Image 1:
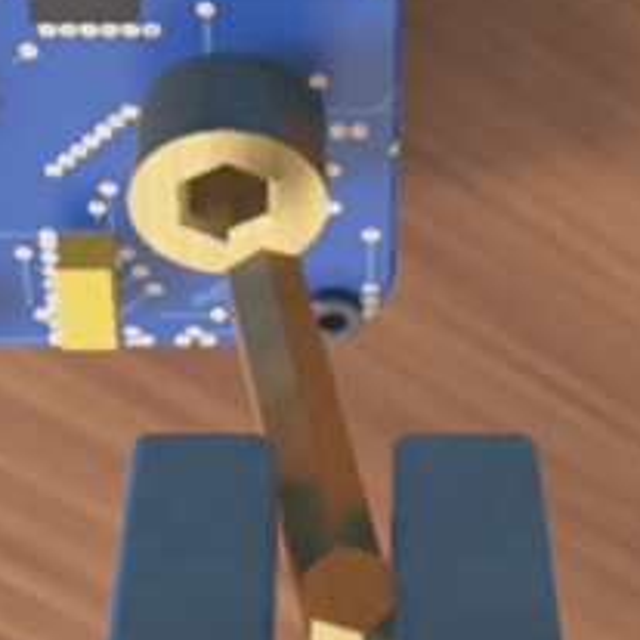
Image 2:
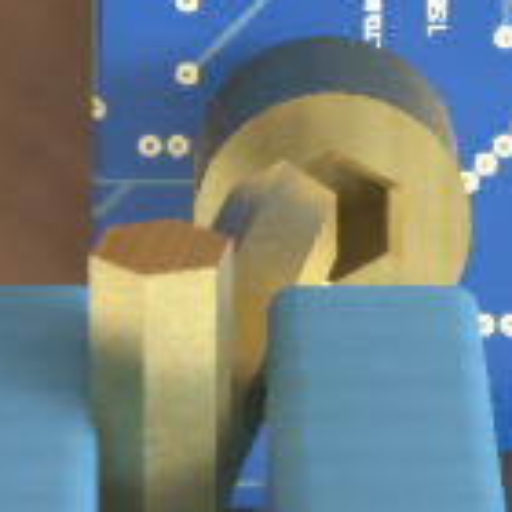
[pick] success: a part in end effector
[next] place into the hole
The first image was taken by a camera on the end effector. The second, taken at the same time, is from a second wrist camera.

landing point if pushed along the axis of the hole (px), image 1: [263, 227]
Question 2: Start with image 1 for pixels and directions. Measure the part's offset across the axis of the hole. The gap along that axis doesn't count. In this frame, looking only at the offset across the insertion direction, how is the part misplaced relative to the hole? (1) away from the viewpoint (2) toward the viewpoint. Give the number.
1
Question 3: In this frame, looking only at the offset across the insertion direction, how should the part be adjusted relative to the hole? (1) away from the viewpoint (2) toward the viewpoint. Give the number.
2
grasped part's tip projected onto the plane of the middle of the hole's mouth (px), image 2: [283, 182]
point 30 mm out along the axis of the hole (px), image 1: [209, 527]
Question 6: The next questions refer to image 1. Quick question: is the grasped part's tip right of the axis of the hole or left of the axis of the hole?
right
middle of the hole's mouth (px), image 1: [227, 203]
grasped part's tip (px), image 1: [262, 272]
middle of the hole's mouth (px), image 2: [332, 226]
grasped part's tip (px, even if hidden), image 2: [285, 217]
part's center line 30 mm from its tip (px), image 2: [163, 464]
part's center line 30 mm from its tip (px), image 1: [348, 610]
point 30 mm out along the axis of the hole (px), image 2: [361, 489]
